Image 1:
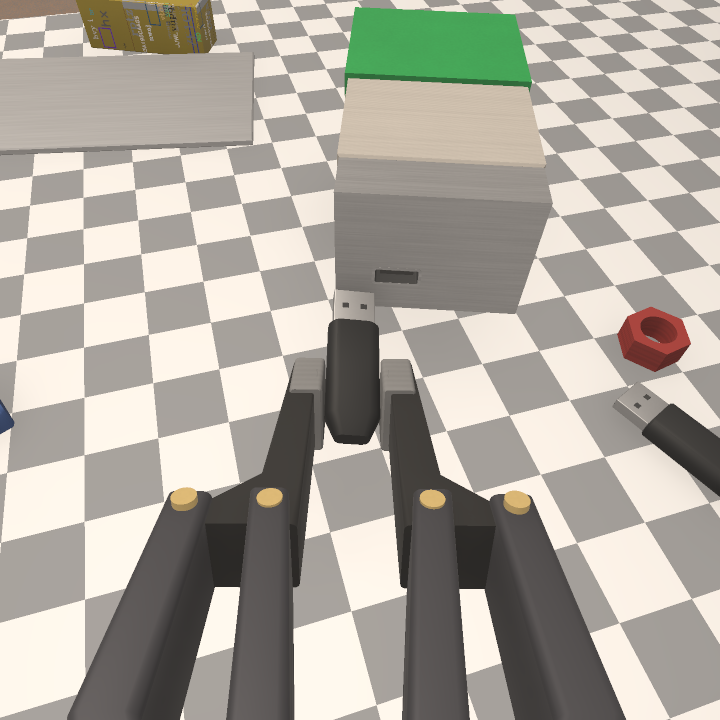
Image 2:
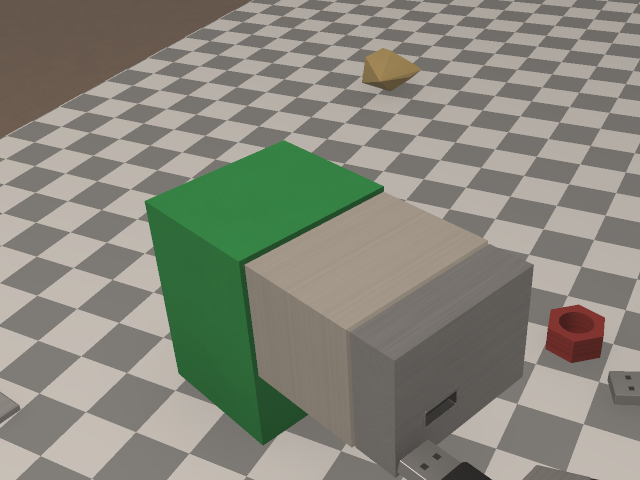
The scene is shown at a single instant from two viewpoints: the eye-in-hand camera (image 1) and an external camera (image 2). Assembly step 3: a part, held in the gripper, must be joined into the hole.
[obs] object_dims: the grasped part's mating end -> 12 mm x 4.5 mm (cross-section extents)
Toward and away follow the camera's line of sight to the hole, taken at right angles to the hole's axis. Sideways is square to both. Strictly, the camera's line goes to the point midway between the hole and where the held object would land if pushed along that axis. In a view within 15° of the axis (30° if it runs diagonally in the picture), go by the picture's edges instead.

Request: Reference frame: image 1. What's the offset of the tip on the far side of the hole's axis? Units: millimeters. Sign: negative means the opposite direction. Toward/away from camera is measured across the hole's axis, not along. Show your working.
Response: Image 1: tip at (353, 295), hole at (396, 276)
Image 2: tip at (412, 455), hole at (441, 408)
Let g be the gap along the axis, d the offset away from image 1's camera, and s the offset to the right in image 1
s ≈ -12.2 mm
In image 1 it looks 5.8 mm out along the axis: 0.69 g + 0.72 d + 0.04 s = 5.8
In image 2 it looks 14.4 mm across the axis (down is positive): 0.62 d - 0.78 s = 14.4
Solving: g = 0.9 mm, d = 7.9 mm
Final answer: +7.9
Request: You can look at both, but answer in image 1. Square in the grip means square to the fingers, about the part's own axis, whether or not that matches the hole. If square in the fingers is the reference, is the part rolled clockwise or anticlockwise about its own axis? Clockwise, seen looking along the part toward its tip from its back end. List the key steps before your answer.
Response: Across its tip, its midline runs from (333, 293) to (373, 297)
Square in the fingers, that would run from (333, 295) to (373, 295)
So it's rolled about 7° clockwise
Final answer: Clockwise
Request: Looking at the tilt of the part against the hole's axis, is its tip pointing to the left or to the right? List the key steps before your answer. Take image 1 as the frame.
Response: Tip at (353, 295)
30 mm back along its center line: (352, 381)
If it were straight, that would be at (346, 376)
The difference has a component of 6.3 px to the right
At about 3.71 px/mm, that's 6.3 / 3.71 = 1.7 mm
Its back end leans asin(1.7 / 30) = 3° that way, so its tip points to the left
Final answer: Left
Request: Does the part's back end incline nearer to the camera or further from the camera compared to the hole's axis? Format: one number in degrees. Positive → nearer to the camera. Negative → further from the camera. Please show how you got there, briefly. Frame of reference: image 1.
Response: Tip at (353, 295)
30 mm back along its center line: (352, 381)
If it were straight, that would be at (346, 376)
The difference has a component of 5.8 px further from the camera
At about 2.19 px/mm, that's 5.8 / 2.19 = 2.6 mm
Its back end leans asin(2.6 / 30) = 5° that way, so its tip points nearer to the camera
Final answer: -5
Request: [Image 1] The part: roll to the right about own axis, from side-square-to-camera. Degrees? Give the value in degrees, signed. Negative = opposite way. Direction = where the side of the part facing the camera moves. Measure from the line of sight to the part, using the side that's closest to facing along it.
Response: +7
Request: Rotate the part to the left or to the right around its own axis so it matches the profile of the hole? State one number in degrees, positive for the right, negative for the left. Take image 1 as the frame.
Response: -7
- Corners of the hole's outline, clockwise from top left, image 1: (375, 269), (418, 271), (417, 284), (374, 281)
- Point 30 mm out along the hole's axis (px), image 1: (394, 358)
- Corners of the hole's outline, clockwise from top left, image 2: (425, 413), (456, 390), (456, 403), (425, 427)
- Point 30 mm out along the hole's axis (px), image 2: (534, 470)
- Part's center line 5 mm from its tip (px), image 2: (427, 466)
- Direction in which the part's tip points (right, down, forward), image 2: [-0.71, -0.42, 0.56]
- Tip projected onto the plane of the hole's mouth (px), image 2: (409, 453)
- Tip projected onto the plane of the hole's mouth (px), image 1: (353, 293)
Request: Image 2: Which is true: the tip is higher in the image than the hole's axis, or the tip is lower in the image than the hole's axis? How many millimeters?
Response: 14.4 mm lower
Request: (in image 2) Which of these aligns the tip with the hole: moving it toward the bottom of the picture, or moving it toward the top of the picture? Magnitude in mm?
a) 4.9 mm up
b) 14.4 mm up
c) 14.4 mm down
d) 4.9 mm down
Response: b
